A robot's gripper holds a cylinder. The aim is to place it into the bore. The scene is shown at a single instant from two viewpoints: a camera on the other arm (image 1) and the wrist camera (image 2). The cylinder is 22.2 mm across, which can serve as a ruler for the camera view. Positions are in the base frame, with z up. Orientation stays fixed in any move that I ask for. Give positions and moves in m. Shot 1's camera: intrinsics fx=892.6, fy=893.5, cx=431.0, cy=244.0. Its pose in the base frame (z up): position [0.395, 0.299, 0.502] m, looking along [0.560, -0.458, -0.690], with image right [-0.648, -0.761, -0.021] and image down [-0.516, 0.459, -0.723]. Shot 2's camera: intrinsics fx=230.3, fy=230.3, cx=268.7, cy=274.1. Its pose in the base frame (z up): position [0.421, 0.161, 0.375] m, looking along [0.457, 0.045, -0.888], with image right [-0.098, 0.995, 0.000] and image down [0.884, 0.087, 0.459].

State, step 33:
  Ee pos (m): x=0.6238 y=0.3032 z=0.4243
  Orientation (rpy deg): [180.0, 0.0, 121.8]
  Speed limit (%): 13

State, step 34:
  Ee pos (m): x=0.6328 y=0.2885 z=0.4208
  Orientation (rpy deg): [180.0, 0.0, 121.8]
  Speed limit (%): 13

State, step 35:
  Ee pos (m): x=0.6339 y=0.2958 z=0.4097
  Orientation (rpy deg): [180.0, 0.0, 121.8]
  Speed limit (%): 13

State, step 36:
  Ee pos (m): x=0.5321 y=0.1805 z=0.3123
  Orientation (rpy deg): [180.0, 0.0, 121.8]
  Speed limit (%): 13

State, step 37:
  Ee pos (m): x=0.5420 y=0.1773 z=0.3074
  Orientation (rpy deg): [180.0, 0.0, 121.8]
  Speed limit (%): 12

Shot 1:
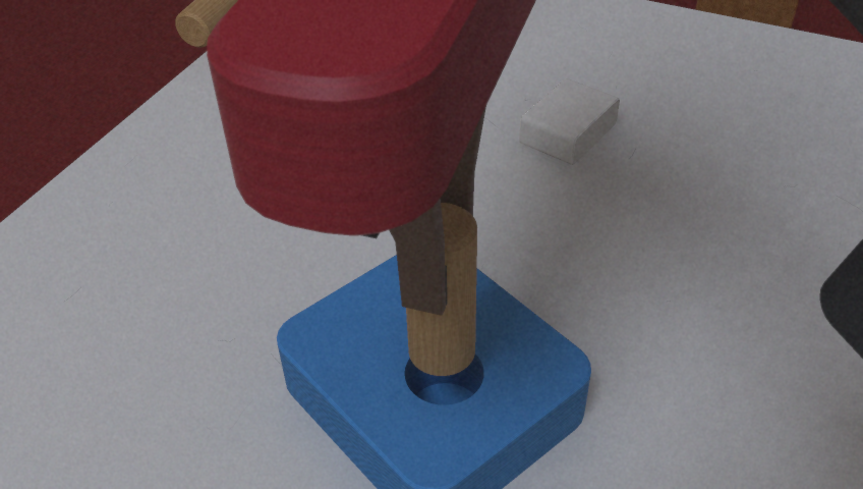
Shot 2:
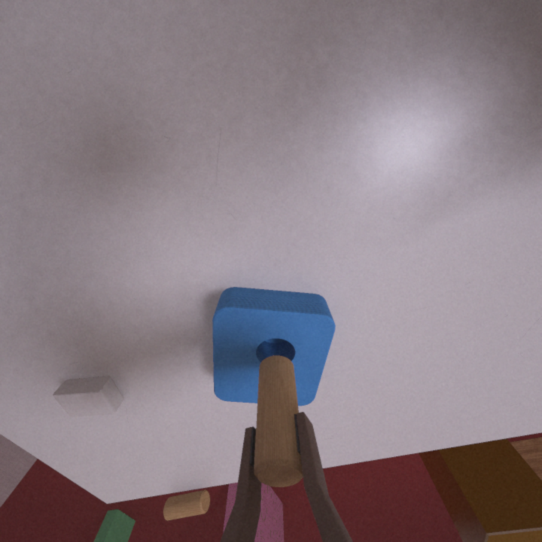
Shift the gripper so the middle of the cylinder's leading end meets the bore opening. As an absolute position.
x=0.5414 y=0.1769 z=0.2972
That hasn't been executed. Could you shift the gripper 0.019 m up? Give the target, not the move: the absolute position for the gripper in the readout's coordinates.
x=0.5420 y=0.1773 z=0.3264
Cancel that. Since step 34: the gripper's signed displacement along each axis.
x=-0.0908 y=-0.1112 z=-0.1134
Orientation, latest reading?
[180.0, 0.0, 121.8]
